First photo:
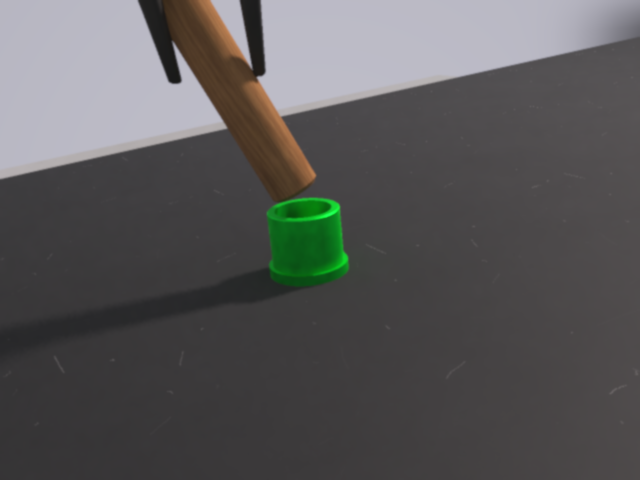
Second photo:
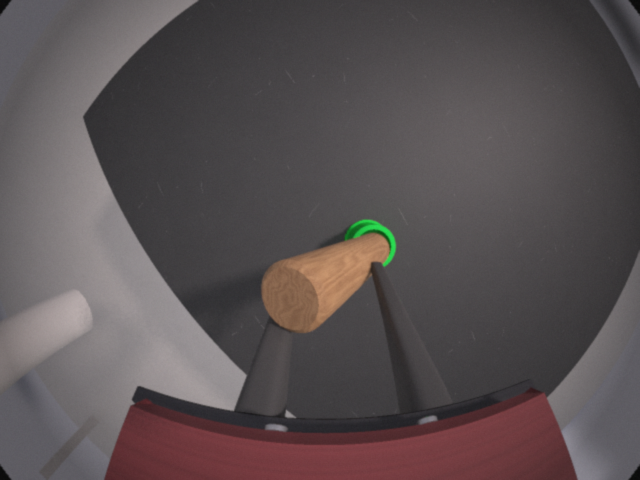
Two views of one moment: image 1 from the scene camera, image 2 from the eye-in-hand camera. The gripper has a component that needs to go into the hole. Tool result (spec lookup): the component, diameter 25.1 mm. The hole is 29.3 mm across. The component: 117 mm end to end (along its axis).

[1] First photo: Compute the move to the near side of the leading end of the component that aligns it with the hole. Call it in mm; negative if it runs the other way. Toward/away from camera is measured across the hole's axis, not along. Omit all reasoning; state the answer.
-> 0.3

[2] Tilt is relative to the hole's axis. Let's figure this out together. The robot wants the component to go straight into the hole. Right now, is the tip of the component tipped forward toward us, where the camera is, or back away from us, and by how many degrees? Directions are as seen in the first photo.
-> Forward toward us, 3 degrees.

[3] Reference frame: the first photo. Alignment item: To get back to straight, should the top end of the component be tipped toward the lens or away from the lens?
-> The top end should be tipped 3° toward the lens.

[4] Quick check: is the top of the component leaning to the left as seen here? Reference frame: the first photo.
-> Yes.
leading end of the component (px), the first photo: [296, 191]
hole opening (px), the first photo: [302, 208]
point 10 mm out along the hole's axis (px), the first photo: [300, 190]
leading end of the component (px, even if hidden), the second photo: [373, 249]
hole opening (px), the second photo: [373, 247]
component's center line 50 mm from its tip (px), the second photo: [353, 261]
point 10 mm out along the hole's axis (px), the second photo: [376, 249]
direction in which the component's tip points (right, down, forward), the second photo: [0.43, -0.10, 0.90]
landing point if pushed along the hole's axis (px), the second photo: [370, 247]
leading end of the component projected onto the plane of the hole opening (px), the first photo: [298, 209]
